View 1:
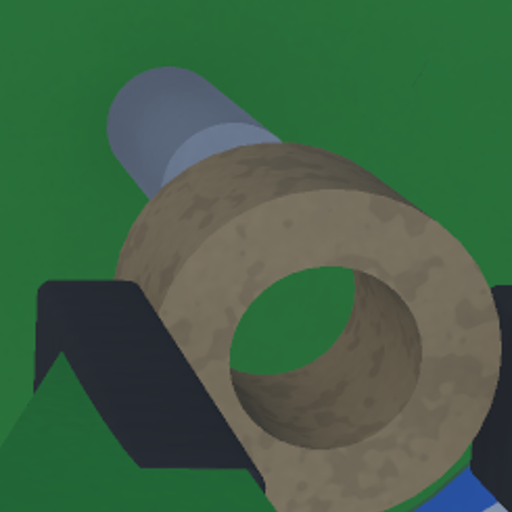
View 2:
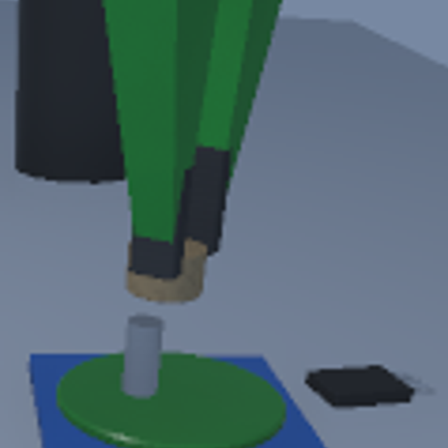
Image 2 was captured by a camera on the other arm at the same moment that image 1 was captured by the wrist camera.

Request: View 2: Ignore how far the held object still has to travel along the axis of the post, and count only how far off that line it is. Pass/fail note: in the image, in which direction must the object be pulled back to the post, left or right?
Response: Left

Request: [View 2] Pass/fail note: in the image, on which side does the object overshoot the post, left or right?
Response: Right

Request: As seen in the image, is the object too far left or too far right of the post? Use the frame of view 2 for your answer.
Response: Too far right

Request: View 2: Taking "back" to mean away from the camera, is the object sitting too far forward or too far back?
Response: too far forward

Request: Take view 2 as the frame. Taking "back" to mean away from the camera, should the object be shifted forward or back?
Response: back

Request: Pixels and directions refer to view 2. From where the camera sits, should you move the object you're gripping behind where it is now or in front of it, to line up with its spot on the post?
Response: Behind
